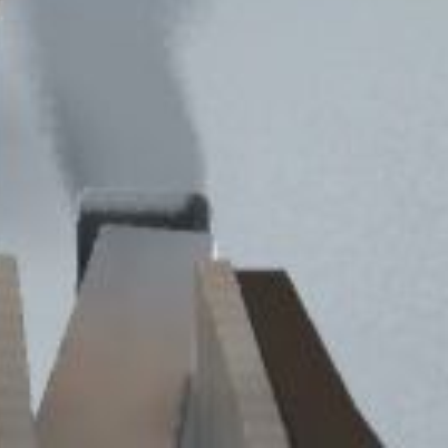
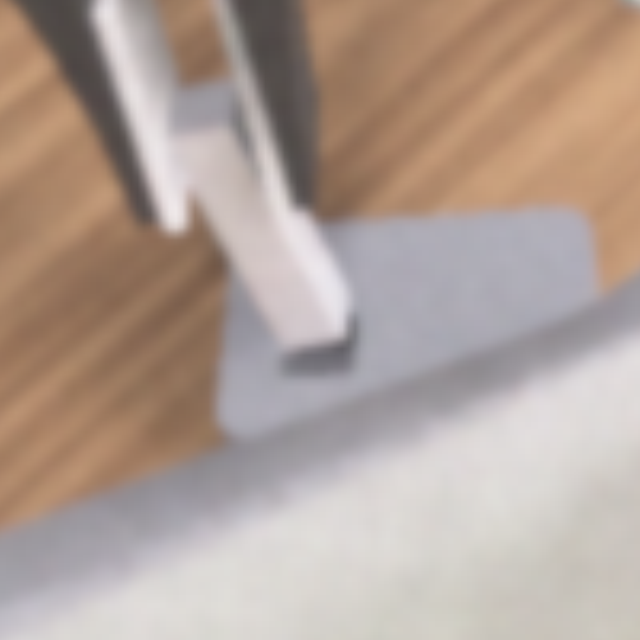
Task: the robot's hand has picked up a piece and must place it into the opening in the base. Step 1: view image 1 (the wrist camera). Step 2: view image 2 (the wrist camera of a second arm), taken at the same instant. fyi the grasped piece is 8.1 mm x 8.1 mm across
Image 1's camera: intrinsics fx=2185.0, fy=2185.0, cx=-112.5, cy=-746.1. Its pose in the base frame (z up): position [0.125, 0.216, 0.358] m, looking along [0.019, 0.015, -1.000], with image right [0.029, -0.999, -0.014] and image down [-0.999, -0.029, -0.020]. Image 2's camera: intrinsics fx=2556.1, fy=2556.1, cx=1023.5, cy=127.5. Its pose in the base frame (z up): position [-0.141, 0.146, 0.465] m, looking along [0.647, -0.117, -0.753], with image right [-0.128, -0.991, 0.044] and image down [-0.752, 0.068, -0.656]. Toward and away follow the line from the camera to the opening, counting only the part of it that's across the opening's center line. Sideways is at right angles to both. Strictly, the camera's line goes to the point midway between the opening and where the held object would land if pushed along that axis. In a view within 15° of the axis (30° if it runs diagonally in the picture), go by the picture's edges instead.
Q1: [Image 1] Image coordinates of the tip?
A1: (157, 290)
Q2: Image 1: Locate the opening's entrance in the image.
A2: (141, 257)
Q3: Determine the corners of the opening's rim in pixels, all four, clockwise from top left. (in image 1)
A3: (78, 190), (208, 194), (205, 325), (75, 320)
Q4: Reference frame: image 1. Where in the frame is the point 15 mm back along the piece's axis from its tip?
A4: (137, 373)
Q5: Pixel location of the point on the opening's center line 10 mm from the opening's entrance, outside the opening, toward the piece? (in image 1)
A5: (157, 323)
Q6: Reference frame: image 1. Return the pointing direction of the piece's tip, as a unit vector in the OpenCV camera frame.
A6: [0.20, 0.12, 0.97]
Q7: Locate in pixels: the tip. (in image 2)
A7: (315, 320)
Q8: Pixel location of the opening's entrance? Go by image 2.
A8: (317, 345)
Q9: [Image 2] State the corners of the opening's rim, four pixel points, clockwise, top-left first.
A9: (282, 318), (356, 313), (353, 372), (277, 378)
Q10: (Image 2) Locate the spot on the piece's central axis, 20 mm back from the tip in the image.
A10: (255, 211)
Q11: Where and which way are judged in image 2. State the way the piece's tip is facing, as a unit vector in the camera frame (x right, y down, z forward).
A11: [0.16, 0.70, 0.70]
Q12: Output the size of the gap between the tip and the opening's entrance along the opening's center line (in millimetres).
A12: 5.1
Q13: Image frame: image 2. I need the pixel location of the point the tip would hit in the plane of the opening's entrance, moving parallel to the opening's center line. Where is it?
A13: (322, 344)
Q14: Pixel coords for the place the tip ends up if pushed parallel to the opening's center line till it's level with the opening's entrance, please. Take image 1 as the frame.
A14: (149, 257)
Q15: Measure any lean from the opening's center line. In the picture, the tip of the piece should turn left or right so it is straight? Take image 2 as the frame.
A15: left
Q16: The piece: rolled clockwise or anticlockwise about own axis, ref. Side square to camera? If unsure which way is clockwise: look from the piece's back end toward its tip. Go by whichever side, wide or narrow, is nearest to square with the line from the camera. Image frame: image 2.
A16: clockwise
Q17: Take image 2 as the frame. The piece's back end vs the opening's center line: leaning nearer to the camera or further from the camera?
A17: further
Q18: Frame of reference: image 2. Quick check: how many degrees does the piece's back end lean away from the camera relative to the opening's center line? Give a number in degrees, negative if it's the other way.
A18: 8
